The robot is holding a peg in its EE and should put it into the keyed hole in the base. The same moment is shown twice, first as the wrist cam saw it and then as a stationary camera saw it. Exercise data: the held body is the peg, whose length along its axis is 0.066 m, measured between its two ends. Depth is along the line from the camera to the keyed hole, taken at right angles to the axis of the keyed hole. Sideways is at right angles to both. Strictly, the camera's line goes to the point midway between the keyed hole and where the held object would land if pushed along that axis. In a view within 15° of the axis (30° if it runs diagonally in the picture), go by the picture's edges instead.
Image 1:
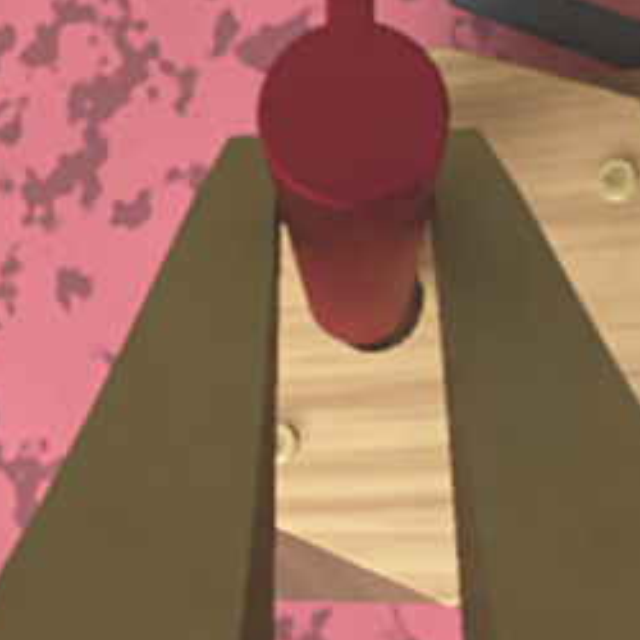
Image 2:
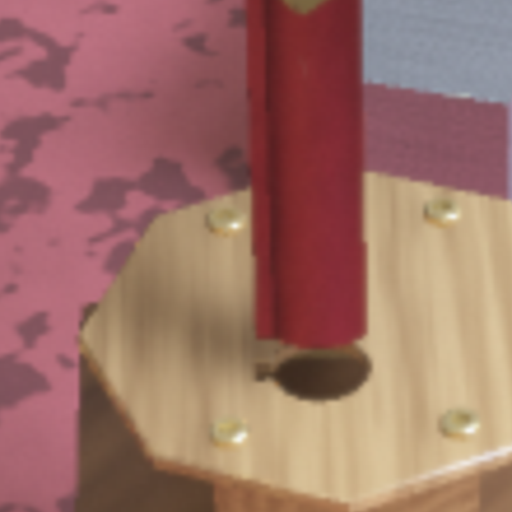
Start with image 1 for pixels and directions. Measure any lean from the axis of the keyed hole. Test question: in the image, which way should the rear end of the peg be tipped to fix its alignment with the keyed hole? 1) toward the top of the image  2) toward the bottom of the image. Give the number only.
2
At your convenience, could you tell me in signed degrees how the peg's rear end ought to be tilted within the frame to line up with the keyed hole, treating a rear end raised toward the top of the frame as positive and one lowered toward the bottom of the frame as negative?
-8.3°
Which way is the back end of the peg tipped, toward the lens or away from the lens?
Toward the lens
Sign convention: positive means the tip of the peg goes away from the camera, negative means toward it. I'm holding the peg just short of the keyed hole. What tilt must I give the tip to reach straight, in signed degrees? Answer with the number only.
-19.8
